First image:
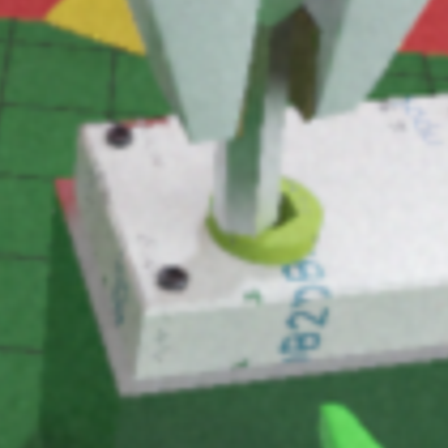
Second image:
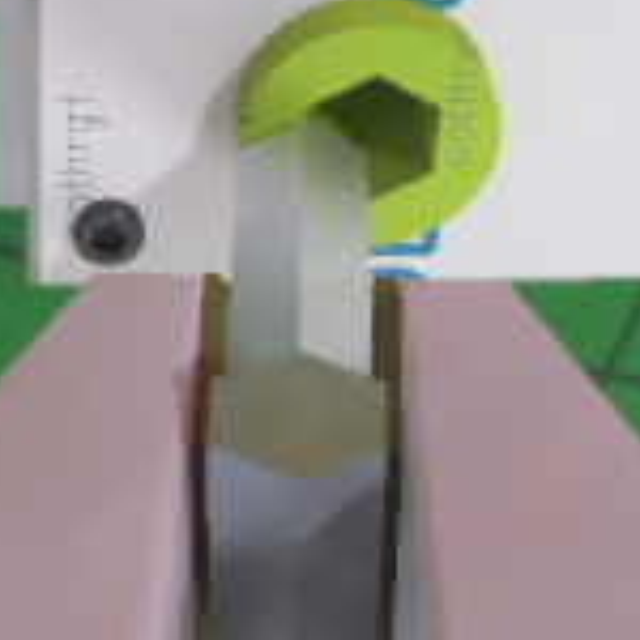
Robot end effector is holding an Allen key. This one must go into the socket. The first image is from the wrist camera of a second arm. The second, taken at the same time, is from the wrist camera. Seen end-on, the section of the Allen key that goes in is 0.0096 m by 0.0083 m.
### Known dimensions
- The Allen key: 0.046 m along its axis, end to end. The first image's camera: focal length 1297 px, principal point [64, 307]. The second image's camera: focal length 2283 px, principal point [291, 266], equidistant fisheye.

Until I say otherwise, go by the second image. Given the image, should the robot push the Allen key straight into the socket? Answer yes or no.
No. Swing the Allen key's rear end 6° to the right, pivoting on its tip. Roll it 3° clockwise, as seen from its rear end. Move the Allen key 4.9 mm to the right and 1.4 mm toward the viewer. Then slide it straight in.
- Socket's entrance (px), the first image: [266, 207]
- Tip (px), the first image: [244, 217]
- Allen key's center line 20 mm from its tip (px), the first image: [250, 109]
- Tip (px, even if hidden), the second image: [302, 177]
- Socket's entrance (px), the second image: [370, 140]
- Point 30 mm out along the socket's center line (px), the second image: [439, 443]
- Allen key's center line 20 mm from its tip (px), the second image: [298, 369]
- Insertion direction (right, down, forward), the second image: [-0.10, -0.60, 0.80]
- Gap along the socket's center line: 0.6 mm
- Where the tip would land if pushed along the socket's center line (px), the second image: [301, 172]
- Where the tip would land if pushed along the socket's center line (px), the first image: [243, 220]
